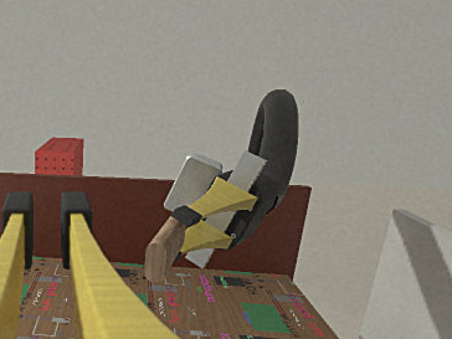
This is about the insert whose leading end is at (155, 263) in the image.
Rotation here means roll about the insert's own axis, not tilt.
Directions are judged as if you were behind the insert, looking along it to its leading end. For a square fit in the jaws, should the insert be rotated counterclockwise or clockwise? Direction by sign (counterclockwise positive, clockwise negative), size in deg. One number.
+20
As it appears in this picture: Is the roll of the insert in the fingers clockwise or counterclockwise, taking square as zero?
counterclockwise
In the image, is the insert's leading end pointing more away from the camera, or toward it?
toward
